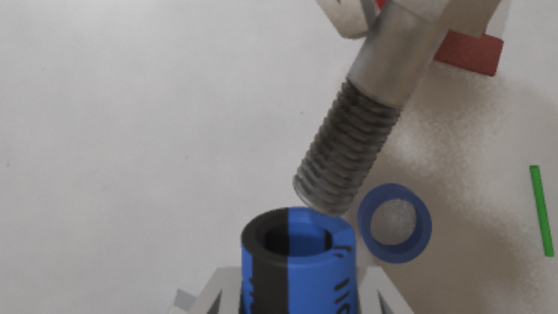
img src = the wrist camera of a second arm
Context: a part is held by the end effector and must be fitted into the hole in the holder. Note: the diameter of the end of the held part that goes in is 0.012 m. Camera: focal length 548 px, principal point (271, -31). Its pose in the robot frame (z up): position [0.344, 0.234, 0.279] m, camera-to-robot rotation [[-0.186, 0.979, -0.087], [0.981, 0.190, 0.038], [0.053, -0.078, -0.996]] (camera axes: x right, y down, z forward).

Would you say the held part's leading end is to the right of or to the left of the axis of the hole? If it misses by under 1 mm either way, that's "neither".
right
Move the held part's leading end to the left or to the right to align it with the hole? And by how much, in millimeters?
4 mm left
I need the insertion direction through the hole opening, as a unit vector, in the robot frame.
[0.97, 0.21, -0.11]
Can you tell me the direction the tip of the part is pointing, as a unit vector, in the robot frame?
[0.92, -0.23, -0.31]
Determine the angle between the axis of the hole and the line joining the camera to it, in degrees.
62
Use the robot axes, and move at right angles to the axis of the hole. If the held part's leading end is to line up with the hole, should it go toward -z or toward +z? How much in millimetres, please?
3 mm +z
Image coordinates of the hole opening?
(298, 232)
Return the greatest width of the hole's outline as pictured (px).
72
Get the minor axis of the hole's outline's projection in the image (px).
37
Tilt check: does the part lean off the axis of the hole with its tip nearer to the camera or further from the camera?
further
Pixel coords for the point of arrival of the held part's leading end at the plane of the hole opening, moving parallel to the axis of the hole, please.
(319, 224)
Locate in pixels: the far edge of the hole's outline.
(298, 215)
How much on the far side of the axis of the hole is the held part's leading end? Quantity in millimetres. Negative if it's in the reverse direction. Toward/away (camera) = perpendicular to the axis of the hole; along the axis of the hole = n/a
+3
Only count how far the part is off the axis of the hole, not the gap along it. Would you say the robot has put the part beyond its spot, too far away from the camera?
Yes
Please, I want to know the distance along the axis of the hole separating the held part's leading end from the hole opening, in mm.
6
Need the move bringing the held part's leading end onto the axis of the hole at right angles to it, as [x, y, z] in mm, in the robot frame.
[1.3, -4.3, 2.7]
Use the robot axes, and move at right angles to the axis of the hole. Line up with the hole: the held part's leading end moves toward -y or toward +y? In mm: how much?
4 mm -y
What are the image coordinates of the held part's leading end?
(319, 194)
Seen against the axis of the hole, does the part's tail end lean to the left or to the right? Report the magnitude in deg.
26° right
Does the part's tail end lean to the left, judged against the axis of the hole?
no
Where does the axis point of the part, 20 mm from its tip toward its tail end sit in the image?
(366, 107)
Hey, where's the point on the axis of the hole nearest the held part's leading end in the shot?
(297, 202)
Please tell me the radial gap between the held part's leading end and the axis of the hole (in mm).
5
